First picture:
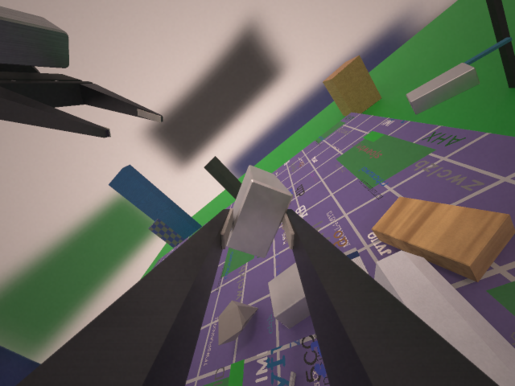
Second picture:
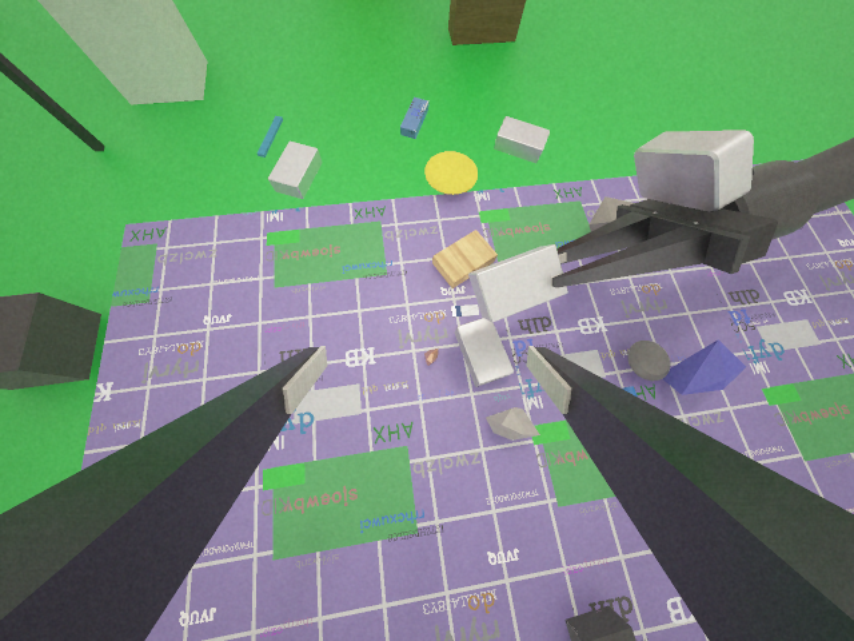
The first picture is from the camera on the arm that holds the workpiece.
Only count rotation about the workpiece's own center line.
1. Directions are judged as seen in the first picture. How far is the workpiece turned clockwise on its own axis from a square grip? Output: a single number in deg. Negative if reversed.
22

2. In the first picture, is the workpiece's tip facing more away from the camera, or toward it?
Away
